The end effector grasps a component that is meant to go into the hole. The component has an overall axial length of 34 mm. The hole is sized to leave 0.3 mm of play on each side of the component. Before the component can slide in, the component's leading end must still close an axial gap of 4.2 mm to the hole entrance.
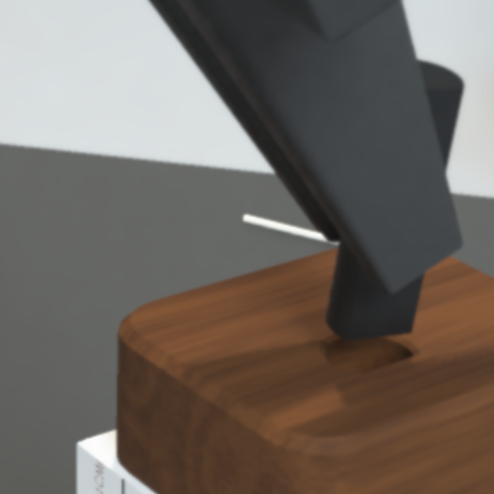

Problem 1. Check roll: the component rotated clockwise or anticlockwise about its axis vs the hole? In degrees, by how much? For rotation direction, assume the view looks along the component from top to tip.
15.9° clockwise

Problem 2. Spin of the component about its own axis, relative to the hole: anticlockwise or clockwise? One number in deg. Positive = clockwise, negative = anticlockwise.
15.9

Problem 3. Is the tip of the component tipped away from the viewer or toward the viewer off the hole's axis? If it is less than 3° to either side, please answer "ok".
away

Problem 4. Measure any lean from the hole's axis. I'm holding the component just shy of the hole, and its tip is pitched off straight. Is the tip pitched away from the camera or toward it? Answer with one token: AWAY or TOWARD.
AWAY

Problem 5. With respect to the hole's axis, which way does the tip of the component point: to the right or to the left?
left

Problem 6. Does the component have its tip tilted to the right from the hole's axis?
no

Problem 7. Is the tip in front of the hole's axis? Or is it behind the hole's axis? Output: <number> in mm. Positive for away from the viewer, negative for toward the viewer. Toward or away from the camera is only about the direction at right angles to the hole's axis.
-0.6
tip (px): [368, 323]
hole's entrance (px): [369, 351]
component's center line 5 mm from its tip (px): [375, 289]
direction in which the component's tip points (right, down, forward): [-0.12, 0.85, 0.52]
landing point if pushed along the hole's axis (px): [366, 353]
